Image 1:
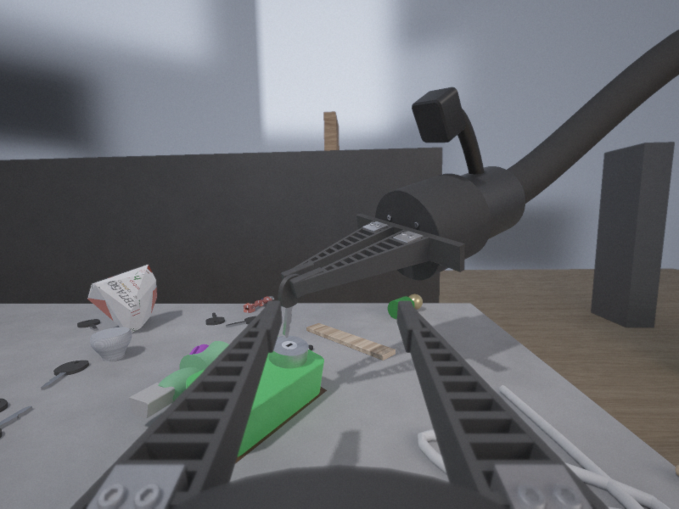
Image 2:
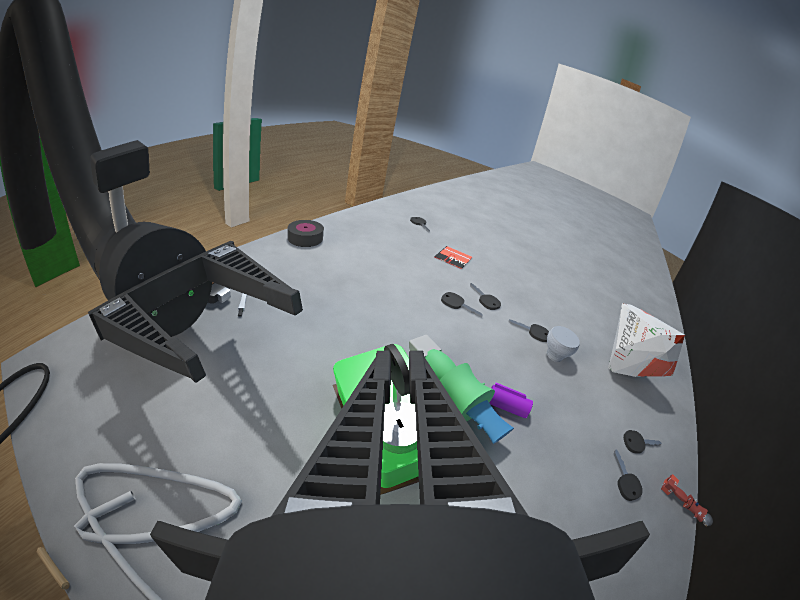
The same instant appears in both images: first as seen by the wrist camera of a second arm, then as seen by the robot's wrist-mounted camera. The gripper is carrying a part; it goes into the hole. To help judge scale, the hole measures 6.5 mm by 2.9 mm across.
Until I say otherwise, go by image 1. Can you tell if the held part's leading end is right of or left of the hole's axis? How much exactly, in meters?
0.003 m left
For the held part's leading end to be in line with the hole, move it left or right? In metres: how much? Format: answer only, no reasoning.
0.003 m right
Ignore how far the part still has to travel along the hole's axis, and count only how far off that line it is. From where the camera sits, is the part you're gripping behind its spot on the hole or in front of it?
In front
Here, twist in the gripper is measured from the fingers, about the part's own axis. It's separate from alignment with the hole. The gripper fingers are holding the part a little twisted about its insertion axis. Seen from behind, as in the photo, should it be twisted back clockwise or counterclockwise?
Clockwise
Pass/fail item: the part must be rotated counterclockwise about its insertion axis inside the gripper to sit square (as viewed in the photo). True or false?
False
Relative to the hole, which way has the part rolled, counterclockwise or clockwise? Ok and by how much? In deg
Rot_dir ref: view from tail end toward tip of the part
1° counterclockwise
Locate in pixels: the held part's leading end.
(285, 337)
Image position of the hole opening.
(289, 345)
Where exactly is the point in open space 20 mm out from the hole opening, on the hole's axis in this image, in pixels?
(292, 321)
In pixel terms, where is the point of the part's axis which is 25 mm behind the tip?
(289, 306)
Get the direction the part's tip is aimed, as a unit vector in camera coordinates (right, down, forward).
[-0.14, 0.96, 0.23]
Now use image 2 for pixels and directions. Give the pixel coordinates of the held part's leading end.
(397, 409)
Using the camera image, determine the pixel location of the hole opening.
(400, 423)
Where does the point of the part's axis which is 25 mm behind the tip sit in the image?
(397, 385)
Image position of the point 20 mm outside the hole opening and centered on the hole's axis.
(400, 405)
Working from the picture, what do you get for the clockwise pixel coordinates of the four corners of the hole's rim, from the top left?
(395, 420), (400, 418), (404, 426), (399, 428)
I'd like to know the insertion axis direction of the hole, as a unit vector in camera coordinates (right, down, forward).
[0.00, 0.76, 0.65]
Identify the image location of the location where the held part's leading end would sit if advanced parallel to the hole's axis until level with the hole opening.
(397, 416)
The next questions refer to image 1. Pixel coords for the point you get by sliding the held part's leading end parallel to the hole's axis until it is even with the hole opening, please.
(284, 346)
